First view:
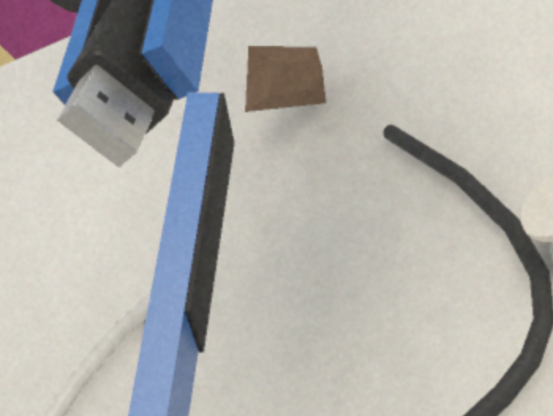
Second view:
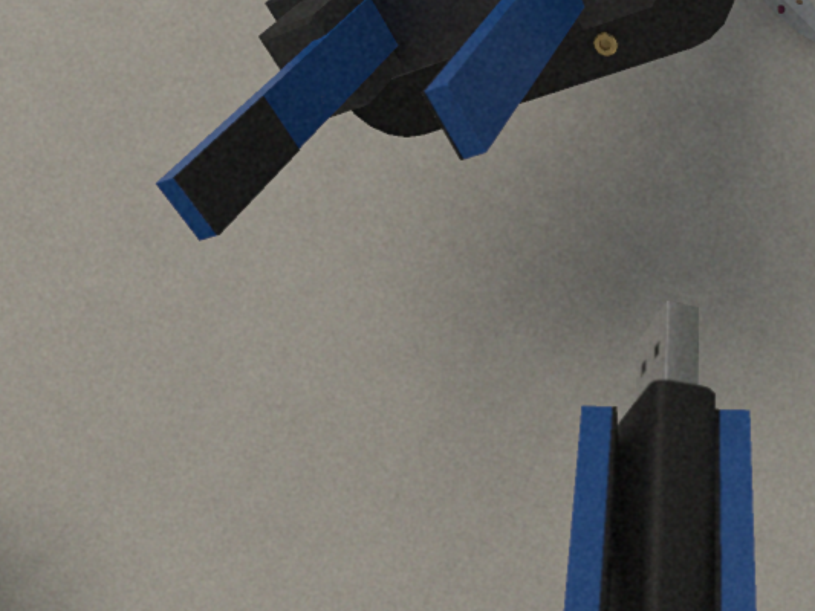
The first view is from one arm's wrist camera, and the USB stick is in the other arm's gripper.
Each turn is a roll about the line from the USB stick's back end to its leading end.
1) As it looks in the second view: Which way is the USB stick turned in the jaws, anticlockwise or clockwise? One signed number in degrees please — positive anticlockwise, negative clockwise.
-19
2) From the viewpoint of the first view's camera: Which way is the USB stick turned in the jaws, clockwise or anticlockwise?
Anticlockwise
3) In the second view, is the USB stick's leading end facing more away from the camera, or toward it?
Away
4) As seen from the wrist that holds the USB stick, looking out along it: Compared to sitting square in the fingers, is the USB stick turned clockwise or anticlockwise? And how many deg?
Clockwise, 19 deg
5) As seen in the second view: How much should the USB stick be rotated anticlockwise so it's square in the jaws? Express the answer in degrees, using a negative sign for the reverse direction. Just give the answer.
19
